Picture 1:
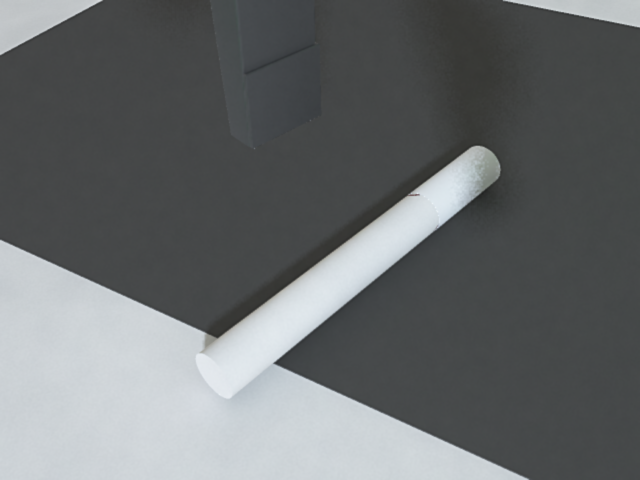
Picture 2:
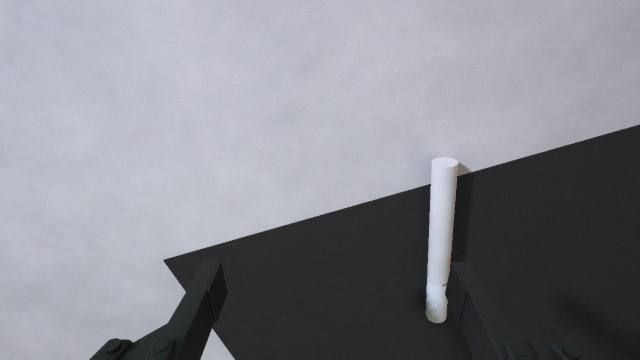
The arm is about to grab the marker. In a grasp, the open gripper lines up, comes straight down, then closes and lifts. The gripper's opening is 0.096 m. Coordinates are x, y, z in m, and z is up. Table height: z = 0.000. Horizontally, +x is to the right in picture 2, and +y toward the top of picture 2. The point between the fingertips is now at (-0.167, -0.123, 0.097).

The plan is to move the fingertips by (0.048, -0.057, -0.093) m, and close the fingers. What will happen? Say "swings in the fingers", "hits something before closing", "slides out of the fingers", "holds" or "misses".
holds

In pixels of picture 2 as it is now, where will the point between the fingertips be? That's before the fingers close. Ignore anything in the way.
(394, 247)
